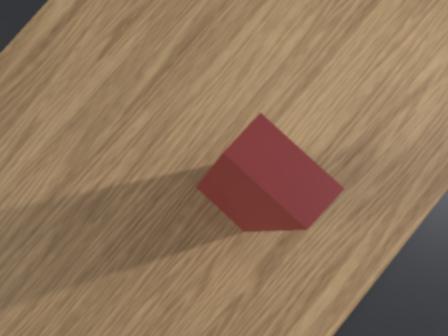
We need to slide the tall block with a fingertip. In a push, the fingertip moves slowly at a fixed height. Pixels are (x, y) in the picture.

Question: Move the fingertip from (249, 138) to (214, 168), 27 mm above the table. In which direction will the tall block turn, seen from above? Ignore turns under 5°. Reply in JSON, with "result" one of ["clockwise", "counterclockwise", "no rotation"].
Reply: {"result": "counterclockwise"}
